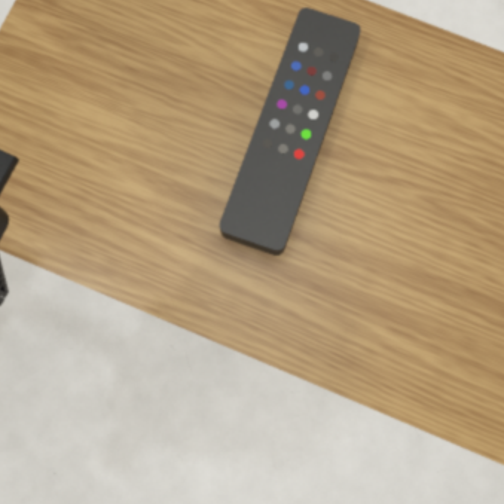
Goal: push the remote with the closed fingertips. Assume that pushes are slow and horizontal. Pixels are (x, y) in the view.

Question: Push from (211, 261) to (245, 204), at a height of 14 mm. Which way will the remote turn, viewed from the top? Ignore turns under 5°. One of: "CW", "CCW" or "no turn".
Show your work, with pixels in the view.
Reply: In the view, it goes mostly up.
The center of mass is at (291, 129).
The push's line passes through the center of mass.
Pushing up, through the center of mass, slides it with almost no turn.
Answer: no turn
